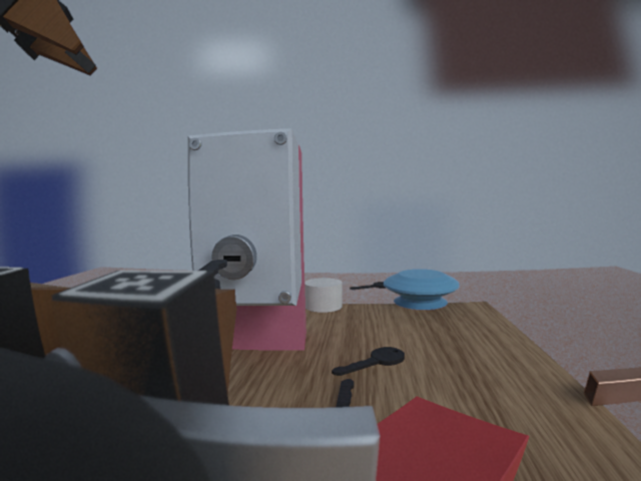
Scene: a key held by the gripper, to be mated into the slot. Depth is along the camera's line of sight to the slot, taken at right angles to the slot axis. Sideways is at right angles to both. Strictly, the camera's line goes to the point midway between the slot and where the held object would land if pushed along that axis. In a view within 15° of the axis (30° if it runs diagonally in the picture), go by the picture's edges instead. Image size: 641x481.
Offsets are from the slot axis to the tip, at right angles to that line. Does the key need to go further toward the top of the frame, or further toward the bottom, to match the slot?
Further toward the bottom

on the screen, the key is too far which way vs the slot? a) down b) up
b
